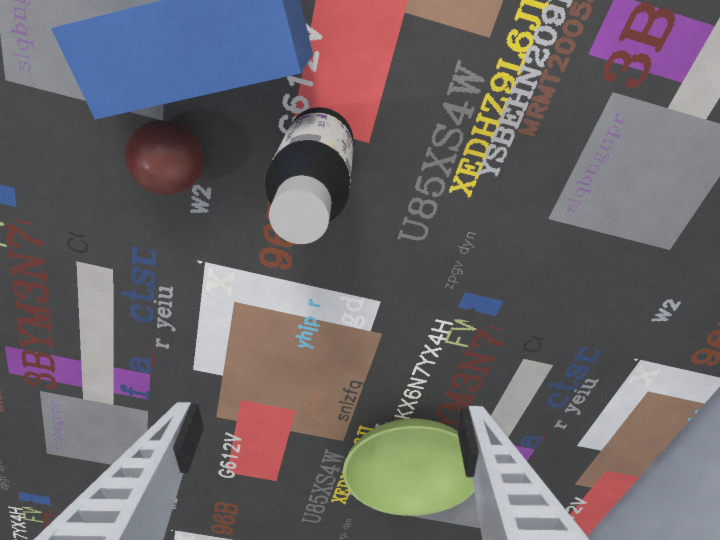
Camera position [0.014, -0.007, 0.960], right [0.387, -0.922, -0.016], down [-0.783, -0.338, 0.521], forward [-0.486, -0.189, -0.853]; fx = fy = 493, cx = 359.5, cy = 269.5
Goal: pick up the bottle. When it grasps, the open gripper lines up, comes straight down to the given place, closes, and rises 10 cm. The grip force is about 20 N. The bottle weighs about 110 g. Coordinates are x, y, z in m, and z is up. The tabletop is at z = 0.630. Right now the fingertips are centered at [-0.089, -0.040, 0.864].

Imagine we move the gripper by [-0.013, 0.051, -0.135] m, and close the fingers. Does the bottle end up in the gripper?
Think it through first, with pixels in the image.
Open fingertips: [174, 196] and [316, 197]
Their height above the table: 0.098 m
Way in: a finger hits the bottle at [315, 206].
Answer: No
